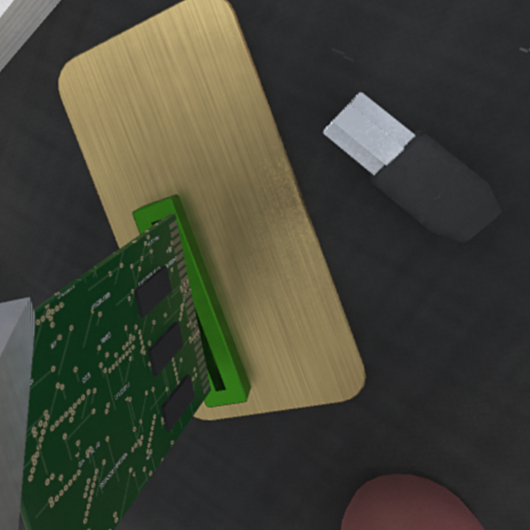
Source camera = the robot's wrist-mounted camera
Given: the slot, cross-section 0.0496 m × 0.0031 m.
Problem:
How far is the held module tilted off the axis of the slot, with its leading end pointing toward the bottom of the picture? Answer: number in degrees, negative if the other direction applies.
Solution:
-8
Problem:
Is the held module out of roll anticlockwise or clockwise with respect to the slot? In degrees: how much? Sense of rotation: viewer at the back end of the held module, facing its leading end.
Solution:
12 deg clockwise
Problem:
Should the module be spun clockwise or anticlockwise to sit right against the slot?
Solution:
anticlockwise
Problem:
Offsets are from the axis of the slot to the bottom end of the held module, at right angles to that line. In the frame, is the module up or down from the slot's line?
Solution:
It's up from the line in the frame.
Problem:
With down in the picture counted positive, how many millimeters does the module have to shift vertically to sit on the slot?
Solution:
5 mm
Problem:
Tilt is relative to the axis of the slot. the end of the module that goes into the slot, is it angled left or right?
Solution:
right
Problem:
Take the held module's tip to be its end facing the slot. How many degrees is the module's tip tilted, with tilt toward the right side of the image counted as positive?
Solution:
11°
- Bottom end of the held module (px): (191, 305)
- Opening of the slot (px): (188, 306)
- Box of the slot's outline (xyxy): [150, 219, 226, 391]
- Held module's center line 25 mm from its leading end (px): (139, 360)
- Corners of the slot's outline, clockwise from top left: (150, 222), (161, 219), (226, 389), (215, 391)
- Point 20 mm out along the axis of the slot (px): (166, 338)
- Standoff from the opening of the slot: 1.0 cm
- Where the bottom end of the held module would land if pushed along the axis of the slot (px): (201, 291)
